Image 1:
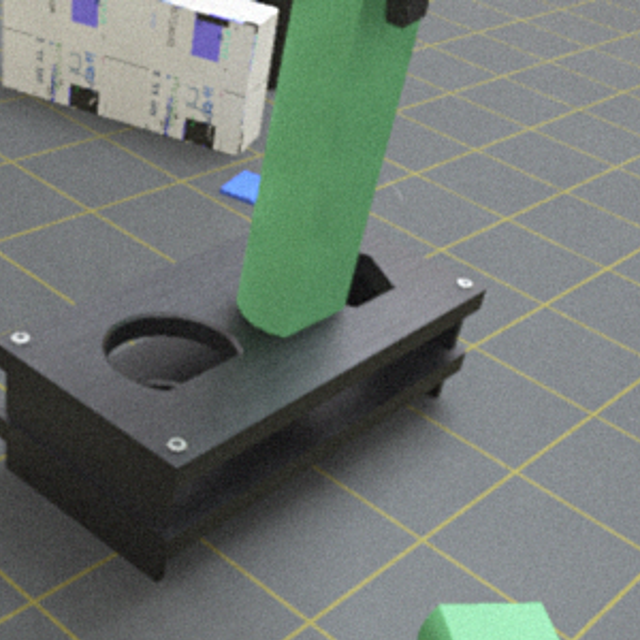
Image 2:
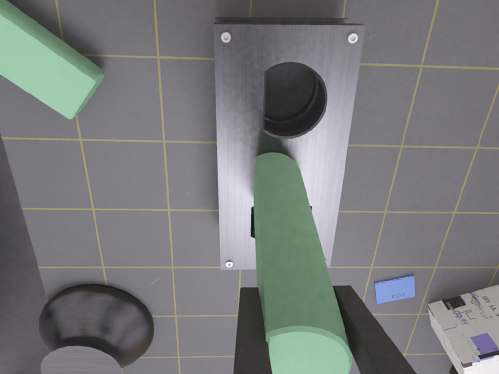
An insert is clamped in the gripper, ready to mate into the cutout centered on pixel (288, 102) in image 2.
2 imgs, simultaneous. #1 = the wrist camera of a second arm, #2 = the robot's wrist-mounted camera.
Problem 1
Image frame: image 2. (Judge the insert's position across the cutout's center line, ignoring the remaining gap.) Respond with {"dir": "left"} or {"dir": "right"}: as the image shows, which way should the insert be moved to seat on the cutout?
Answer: {"dir": "right"}
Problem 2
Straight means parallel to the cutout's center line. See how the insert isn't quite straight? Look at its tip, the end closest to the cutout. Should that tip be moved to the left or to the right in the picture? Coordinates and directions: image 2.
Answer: Left
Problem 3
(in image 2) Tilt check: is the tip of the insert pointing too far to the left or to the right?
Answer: right
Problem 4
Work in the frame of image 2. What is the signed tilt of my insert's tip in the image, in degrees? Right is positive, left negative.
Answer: 2°
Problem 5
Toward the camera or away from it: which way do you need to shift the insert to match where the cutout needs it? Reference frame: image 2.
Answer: Toward
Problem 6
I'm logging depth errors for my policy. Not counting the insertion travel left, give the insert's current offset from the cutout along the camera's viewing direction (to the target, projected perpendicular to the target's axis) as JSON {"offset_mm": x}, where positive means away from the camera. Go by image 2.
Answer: {"offset_mm": 39}
